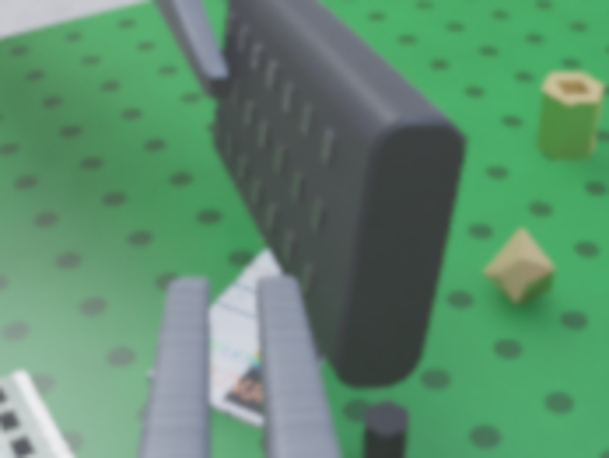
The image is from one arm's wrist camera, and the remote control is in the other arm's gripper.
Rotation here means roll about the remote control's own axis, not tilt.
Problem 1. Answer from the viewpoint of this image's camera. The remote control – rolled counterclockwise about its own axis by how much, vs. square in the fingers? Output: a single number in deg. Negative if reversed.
-12
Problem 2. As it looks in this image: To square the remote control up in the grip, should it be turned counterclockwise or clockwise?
Counterclockwise
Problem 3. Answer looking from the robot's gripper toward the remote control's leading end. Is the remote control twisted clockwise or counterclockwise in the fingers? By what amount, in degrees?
12 degrees counterclockwise
